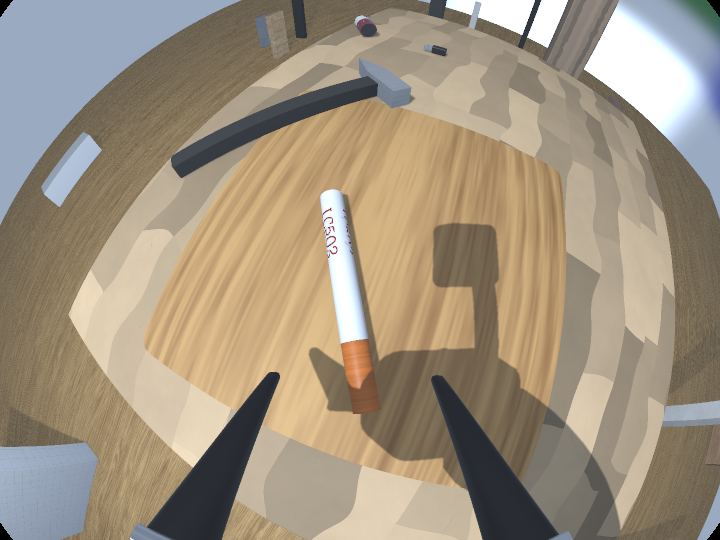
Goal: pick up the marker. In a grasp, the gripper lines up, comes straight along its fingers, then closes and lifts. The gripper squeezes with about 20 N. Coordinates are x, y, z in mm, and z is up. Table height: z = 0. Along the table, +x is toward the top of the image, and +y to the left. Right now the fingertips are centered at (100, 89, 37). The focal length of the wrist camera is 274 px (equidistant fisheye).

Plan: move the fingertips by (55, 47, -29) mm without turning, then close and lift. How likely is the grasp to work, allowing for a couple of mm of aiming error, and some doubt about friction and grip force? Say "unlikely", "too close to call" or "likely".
unlikely

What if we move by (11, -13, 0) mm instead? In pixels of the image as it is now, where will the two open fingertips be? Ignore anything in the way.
(307, 353) and (456, 353)

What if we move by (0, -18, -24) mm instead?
(324, 377) and (450, 376)

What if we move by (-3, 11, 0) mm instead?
(257, 380) and (407, 386)

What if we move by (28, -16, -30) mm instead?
(322, 327) and (441, 328)

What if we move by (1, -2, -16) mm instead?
(291, 373) and (426, 376)

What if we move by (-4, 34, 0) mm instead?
(215, 377) and (358, 390)

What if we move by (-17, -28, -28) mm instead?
(343, 407) and (465, 402)
